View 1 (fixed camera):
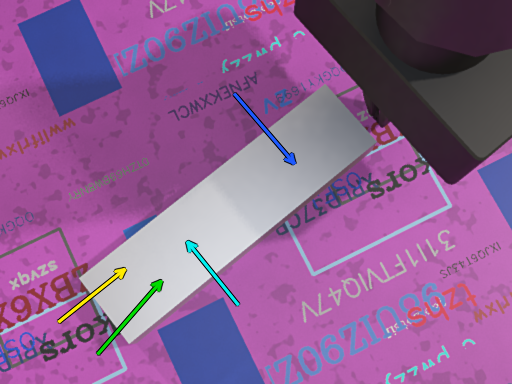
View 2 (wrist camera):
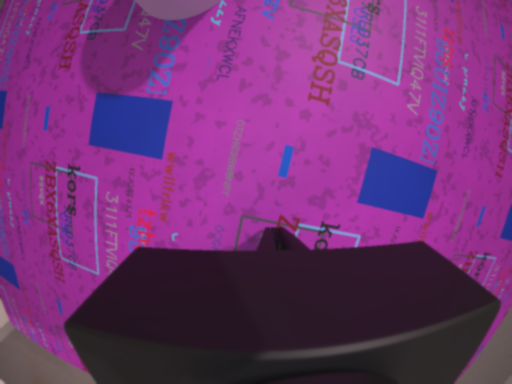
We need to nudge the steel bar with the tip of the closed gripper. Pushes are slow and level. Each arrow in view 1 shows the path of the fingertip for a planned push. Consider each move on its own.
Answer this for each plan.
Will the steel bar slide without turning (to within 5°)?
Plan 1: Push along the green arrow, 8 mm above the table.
Yes.
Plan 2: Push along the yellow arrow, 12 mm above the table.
Yes.
